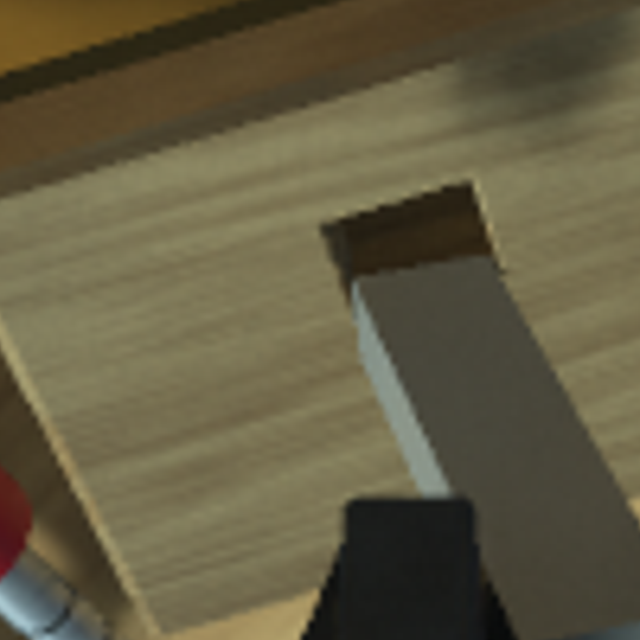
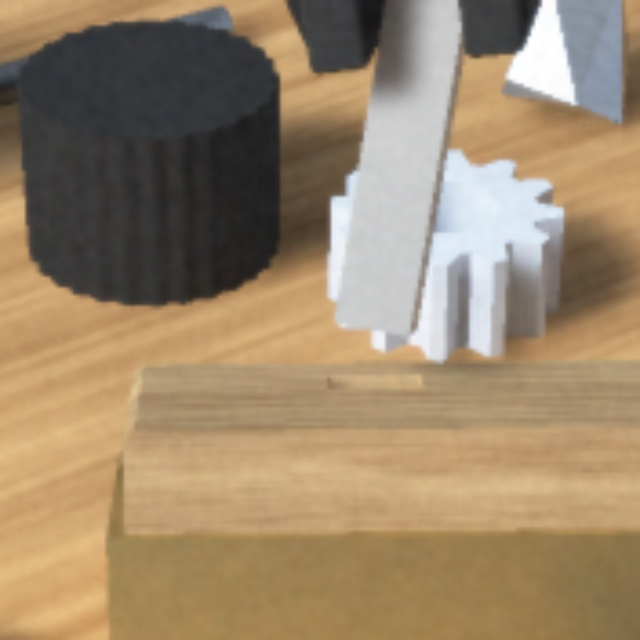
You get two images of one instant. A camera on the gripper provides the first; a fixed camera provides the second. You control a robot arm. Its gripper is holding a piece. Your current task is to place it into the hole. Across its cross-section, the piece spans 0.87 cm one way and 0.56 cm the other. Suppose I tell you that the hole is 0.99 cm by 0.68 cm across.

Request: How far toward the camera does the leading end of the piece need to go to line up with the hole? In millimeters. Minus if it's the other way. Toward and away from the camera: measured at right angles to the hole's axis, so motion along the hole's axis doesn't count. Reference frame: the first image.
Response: 0.5

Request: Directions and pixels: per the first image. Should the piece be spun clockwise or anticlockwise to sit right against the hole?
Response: anticlockwise

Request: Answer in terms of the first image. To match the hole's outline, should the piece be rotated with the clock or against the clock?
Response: against

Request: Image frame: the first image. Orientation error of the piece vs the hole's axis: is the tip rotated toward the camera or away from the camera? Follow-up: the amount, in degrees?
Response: 1° away

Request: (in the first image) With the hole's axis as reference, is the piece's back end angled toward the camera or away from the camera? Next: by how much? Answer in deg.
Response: 1° toward

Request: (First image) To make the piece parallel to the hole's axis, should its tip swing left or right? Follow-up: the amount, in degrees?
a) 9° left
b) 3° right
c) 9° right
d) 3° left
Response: c

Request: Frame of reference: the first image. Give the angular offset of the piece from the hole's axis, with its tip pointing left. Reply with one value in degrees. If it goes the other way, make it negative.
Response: 9
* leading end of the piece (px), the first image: (423, 306)
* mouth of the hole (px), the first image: (413, 248)
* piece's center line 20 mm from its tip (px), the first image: (507, 472)
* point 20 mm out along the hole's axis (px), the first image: (439, 419)
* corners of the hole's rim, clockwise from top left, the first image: (323, 225), (471, 181), (501, 271), (357, 313)
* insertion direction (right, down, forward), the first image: [-0.15, -0.65, 0.75]
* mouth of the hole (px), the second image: (375, 382)
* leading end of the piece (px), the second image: (375, 325)
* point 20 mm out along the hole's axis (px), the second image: (375, 203)
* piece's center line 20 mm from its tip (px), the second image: (405, 146)
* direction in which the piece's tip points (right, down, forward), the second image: [-0.16, 0.92, 0.35]
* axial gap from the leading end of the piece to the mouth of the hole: 6.5 mm
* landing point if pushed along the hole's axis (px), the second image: (375, 383)
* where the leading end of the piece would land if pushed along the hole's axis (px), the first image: (415, 254)
